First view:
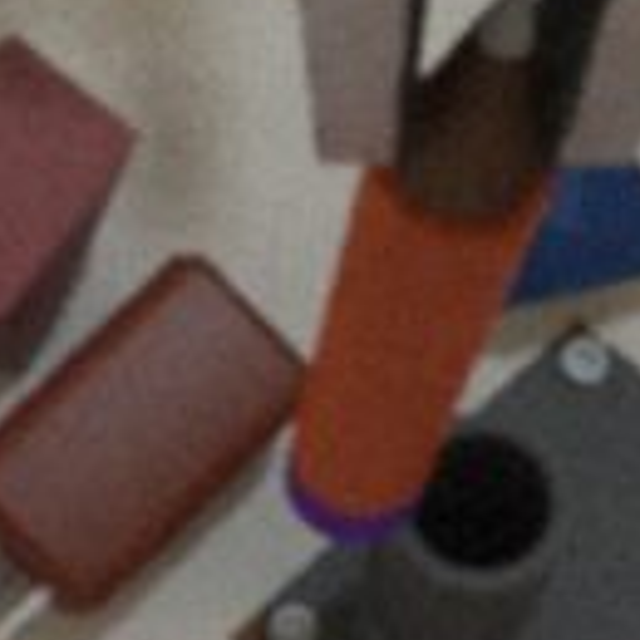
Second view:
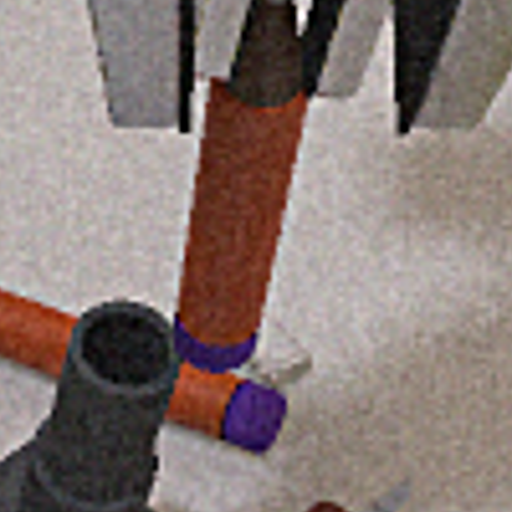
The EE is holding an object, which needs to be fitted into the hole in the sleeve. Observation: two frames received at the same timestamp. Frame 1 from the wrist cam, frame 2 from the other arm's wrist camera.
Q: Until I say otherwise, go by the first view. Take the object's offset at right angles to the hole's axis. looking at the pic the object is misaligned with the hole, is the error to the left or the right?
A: to the left
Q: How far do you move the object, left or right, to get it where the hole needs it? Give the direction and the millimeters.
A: 13.6 mm right
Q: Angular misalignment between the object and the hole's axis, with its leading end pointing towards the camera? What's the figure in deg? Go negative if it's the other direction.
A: 5
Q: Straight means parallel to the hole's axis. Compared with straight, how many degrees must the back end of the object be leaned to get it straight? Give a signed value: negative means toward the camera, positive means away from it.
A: -5°
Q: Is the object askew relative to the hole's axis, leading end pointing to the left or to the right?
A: left
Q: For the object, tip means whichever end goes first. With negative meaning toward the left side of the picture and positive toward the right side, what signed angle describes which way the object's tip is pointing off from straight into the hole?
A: -5°
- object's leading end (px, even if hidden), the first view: [350, 481]
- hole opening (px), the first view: [480, 500]
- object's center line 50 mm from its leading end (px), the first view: [421, 275]
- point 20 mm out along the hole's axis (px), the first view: [494, 445]
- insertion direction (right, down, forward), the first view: [0.00, 0.25, 0.97]
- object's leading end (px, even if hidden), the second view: [214, 339]
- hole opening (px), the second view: [127, 347]
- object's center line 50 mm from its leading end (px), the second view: [246, 163]
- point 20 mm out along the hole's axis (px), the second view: [147, 277]
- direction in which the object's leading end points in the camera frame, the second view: [-0.07, 0.46, 0.88]
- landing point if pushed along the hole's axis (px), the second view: [207, 359]
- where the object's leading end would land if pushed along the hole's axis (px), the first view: [349, 497]
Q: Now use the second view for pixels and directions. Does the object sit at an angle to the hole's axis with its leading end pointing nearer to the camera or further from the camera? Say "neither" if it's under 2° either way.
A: further
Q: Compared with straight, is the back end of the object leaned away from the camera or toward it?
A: Toward the camera
